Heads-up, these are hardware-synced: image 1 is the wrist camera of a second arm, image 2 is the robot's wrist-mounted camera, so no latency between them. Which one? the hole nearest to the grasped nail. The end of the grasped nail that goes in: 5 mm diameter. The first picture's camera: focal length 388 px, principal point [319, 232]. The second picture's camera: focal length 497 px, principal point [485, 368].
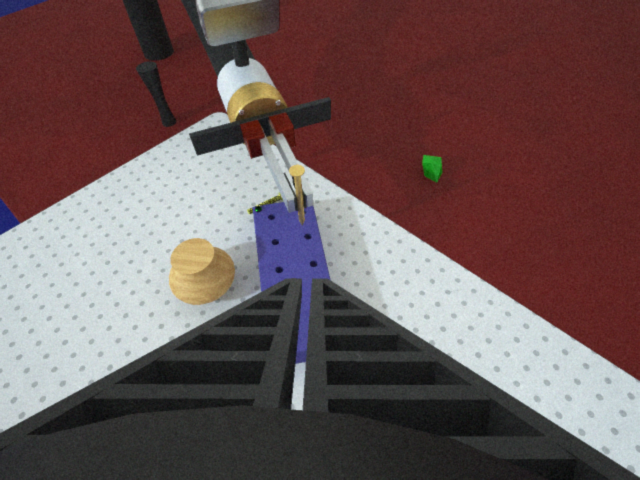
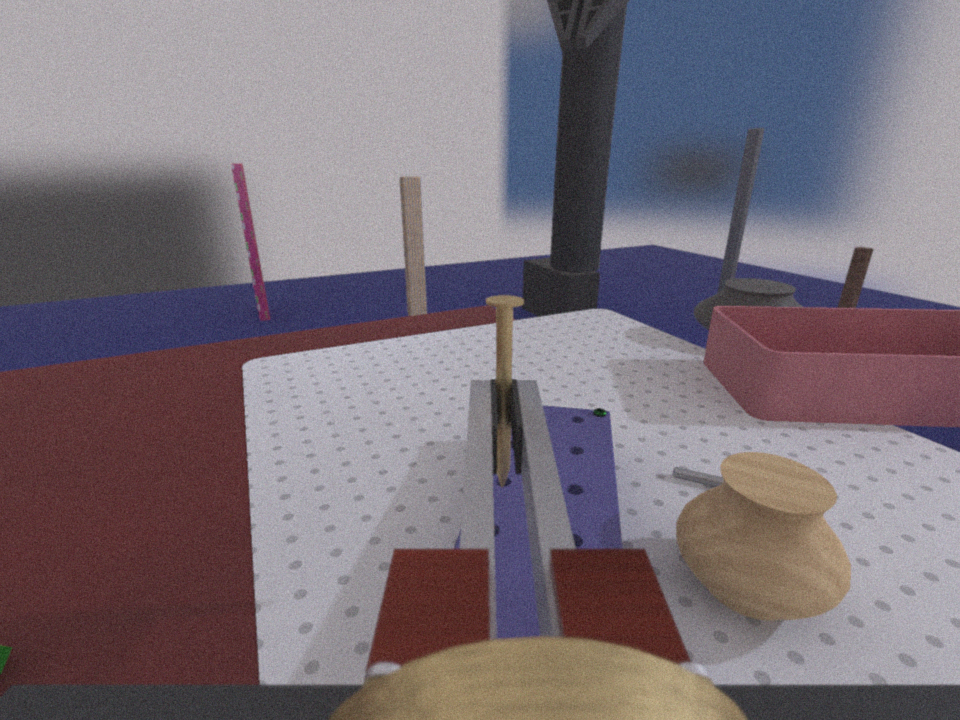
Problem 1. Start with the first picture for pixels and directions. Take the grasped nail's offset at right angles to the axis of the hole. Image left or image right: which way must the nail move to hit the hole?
Image right

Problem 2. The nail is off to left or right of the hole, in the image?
Left

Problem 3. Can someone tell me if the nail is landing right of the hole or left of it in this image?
It's landing left of it.

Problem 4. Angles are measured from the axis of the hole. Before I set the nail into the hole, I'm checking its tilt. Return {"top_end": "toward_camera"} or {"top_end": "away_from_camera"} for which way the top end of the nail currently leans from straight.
{"top_end": "toward_camera"}

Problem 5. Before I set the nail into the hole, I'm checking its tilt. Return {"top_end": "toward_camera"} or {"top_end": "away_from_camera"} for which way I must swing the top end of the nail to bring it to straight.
{"top_end": "away_from_camera"}

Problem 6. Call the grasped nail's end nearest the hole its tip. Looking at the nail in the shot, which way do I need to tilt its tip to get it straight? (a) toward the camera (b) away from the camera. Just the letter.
a

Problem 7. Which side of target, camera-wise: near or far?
Near.

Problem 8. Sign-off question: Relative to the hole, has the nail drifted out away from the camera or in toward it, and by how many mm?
In toward the camera, 1 mm
